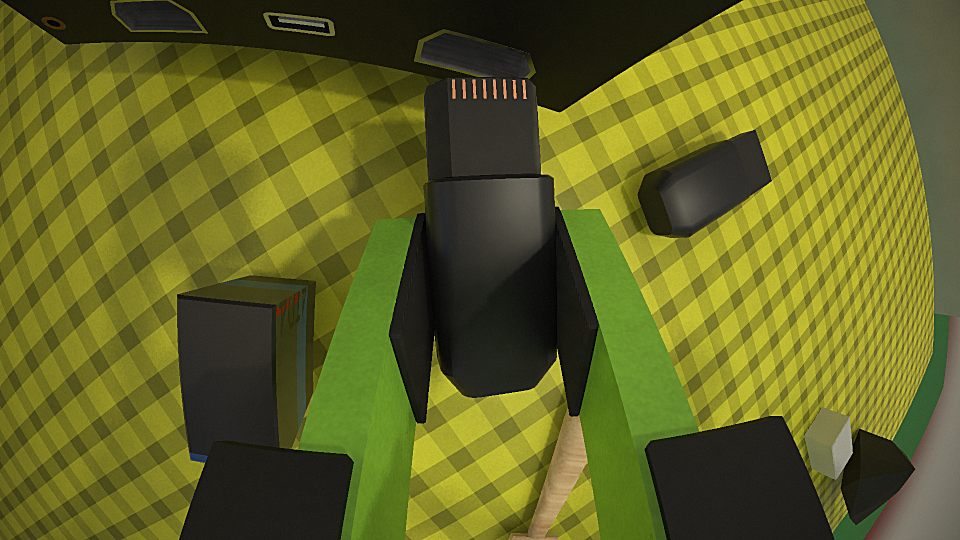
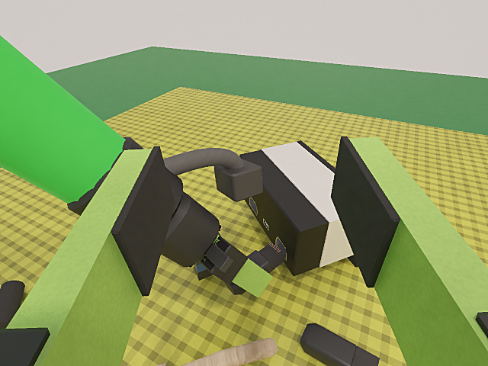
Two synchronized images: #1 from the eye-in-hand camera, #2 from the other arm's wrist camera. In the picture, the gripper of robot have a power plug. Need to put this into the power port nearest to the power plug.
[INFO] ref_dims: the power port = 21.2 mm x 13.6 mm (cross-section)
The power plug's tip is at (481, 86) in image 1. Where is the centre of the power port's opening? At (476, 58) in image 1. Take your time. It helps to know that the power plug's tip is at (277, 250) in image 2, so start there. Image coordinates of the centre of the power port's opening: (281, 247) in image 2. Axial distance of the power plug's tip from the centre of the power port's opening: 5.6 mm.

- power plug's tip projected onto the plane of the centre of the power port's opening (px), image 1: (486, 61)

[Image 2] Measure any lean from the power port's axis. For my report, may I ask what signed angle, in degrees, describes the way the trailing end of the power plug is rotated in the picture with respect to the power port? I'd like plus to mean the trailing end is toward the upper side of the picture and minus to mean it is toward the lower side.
-16°

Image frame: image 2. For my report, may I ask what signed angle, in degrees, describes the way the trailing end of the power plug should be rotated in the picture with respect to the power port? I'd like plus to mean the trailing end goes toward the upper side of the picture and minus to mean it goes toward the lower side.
+16°

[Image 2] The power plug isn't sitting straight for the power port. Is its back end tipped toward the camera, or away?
Toward

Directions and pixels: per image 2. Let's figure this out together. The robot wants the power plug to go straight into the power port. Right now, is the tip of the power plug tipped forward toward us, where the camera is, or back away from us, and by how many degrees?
Back away from us, 4 degrees.
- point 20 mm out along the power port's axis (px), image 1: (456, 154)
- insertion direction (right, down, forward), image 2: [0.93, -0.23, 0.29]

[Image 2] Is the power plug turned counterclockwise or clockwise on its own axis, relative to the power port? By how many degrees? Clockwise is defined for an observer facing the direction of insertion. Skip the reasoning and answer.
2° counterclockwise

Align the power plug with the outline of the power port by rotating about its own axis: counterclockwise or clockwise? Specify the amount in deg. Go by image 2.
2° clockwise
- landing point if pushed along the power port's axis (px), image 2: (282, 248)
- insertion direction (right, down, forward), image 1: [0.18, -0.98, -0.02]
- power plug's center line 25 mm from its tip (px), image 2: (257, 265)
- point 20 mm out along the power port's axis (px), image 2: (263, 253)

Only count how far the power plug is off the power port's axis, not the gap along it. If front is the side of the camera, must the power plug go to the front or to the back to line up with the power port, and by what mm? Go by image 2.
To the back, 1.2 mm.
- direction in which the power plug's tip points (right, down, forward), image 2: [0.79, -0.45, 0.42]

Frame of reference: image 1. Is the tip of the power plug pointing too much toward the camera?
Yes

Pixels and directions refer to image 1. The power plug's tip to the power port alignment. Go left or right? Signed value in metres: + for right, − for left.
-0.0020

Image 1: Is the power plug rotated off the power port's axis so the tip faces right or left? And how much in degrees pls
14° left
